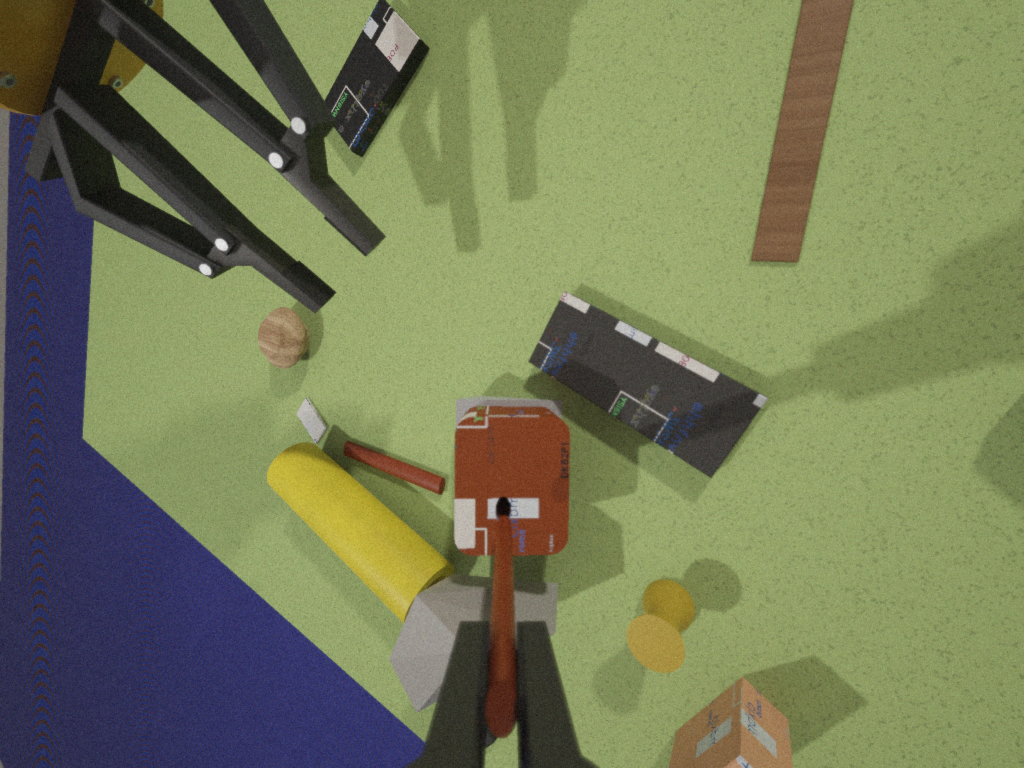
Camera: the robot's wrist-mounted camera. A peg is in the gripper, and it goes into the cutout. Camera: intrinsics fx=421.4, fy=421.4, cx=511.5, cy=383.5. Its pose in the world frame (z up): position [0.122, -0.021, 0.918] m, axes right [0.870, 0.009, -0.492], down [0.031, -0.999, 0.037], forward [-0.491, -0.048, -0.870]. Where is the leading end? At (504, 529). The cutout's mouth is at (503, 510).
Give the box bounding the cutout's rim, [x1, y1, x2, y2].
[495, 496, 511, 524]

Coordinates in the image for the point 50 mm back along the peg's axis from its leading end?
(503, 608)

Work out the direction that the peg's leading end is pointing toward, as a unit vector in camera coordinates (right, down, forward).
[-0.01, -0.04, 1.00]

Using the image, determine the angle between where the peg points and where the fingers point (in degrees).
0°

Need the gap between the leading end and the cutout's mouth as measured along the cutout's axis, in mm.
13 mm

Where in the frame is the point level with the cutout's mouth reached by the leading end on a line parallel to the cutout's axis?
(503, 516)

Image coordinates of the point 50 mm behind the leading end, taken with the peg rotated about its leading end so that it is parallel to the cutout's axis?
(508, 610)

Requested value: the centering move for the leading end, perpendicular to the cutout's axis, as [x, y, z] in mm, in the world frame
[0.0, 2.5, 0.0]

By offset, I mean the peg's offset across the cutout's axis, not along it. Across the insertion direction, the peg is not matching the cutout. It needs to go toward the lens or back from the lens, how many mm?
Toward the lens, 3 mm.

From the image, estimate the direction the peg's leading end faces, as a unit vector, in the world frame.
[-0.50, -0.01, -0.86]

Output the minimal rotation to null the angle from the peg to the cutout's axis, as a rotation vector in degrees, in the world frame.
[0, 2, 0]

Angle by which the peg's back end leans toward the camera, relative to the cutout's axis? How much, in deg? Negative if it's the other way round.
+1

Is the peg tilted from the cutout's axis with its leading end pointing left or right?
Right

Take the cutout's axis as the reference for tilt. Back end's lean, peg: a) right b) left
b

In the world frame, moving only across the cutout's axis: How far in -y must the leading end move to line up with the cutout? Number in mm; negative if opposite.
-3
